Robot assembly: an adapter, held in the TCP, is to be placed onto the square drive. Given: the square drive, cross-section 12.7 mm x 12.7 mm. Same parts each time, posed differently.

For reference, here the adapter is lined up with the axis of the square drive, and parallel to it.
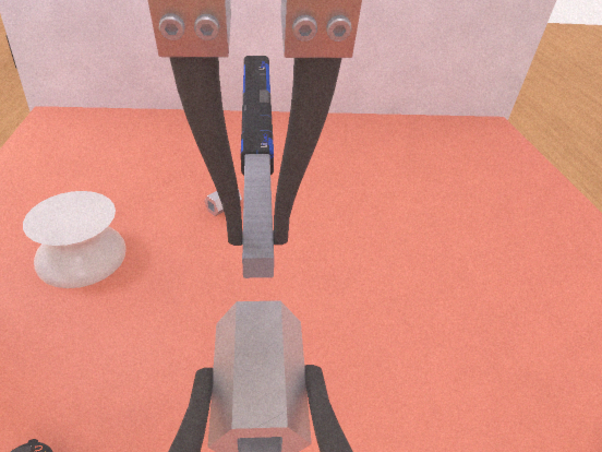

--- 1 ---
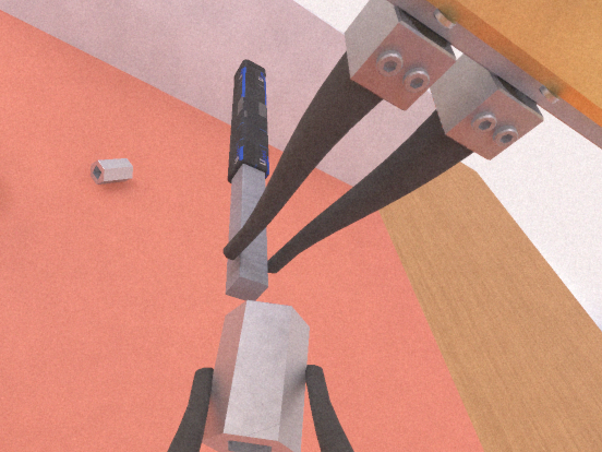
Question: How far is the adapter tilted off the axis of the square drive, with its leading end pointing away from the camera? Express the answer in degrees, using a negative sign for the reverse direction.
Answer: -6
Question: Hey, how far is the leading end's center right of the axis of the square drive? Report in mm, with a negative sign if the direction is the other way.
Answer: 7.7
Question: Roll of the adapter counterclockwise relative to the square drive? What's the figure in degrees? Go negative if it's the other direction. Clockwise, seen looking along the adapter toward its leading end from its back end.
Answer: 27
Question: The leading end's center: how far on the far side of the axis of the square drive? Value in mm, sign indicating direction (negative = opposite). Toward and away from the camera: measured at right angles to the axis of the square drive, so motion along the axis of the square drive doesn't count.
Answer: -1.2
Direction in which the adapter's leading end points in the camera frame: [0.11, -0.74, 0.66]
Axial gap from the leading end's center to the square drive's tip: 14.3 mm

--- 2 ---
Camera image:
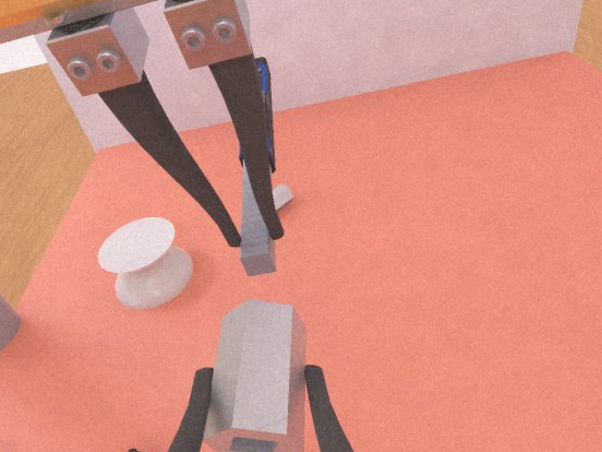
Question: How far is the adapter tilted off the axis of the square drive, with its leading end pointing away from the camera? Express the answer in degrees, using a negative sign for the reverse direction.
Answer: -2
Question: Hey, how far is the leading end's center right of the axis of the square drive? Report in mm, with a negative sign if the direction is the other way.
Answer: 2.2
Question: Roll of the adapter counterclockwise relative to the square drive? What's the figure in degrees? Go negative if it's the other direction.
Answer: -23
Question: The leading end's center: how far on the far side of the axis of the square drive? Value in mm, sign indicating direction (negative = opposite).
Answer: -5.0
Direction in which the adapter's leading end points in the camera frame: [0.06, -0.69, 0.72]
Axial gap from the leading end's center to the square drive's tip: 30.4 mm

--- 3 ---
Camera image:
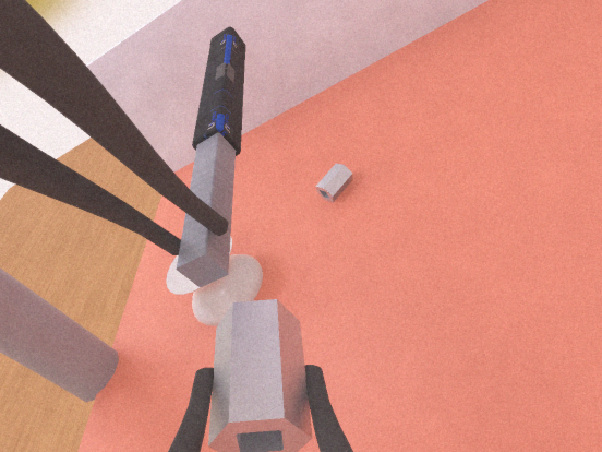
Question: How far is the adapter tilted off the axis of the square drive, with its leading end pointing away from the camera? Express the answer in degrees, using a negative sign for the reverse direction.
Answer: 5
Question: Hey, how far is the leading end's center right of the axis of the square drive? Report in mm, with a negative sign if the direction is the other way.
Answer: 20.1
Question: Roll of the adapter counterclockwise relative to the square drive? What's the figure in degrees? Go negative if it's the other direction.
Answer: -30
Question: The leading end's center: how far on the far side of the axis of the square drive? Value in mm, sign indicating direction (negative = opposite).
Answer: 24.8
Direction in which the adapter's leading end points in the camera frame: [-0.05, -0.62, 0.79]
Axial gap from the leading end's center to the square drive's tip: 3.5 mm

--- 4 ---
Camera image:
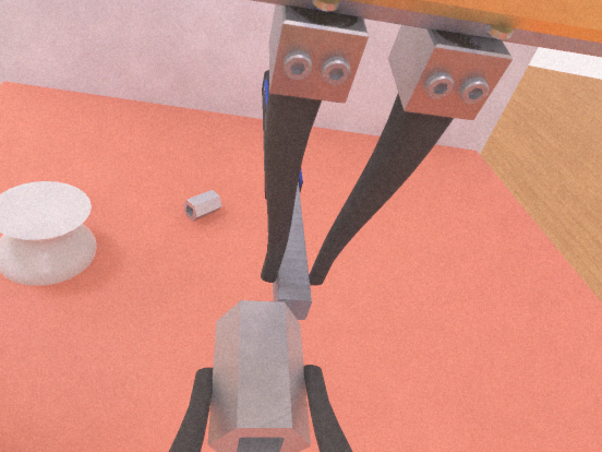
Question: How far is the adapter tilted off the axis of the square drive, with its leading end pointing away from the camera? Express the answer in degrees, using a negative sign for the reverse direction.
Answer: 0
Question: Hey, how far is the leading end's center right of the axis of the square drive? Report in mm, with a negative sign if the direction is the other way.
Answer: -12.7
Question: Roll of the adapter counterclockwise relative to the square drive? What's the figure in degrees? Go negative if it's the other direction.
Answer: 2
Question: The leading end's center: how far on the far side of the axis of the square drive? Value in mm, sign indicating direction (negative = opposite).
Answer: -2.5
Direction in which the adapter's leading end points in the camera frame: [-0.04, -0.68, 0.74]
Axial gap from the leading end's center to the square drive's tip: 6.2 mm

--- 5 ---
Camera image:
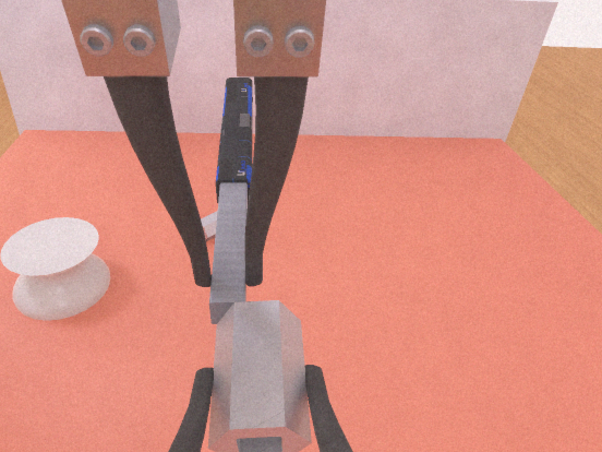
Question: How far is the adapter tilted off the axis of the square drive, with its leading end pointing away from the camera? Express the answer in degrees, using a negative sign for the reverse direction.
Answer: -3
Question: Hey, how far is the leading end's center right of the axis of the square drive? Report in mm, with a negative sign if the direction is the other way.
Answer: 11.1
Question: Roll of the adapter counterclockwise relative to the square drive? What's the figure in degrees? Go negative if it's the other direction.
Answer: 3
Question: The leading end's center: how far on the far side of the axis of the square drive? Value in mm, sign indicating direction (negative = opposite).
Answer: 4.0
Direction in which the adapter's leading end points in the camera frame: [-0.04, -0.68, 0.74]
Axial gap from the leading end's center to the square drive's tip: 0.8 mm

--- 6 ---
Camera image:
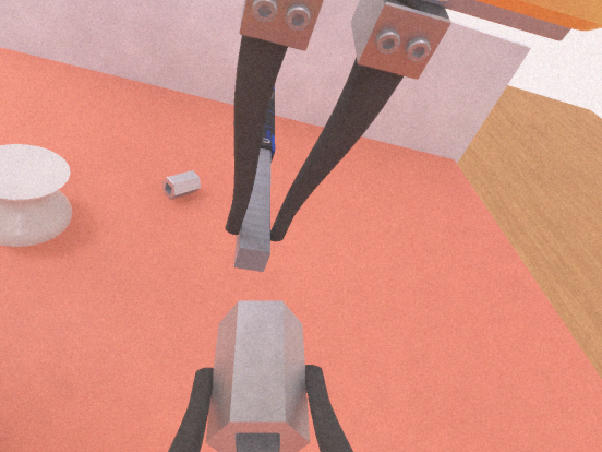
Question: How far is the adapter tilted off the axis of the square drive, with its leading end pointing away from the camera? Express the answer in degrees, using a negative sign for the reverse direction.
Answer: 4
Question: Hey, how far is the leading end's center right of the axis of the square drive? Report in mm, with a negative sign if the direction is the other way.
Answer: 4.1
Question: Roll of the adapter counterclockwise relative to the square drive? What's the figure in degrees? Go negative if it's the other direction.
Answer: 13
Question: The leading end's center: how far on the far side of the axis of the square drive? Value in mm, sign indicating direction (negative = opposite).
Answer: 2.8
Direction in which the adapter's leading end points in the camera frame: [-0.01, -0.63, 0.78]
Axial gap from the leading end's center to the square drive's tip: 27.2 mm

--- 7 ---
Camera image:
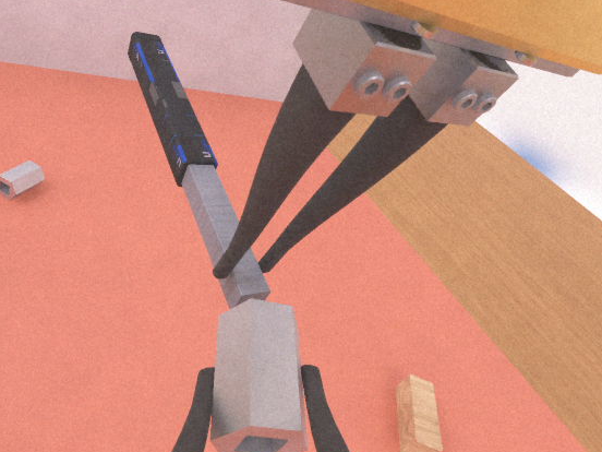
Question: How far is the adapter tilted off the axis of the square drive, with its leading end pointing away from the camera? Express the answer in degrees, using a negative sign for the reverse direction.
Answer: 13
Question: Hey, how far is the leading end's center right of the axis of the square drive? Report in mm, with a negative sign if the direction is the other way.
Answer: 0.1
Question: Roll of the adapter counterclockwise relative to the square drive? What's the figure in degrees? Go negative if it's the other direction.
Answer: 2
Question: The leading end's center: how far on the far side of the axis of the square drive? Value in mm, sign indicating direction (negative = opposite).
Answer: -0.1
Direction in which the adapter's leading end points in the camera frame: [-0.04, -0.68, 0.74]
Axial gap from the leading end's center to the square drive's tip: 8.4 mm
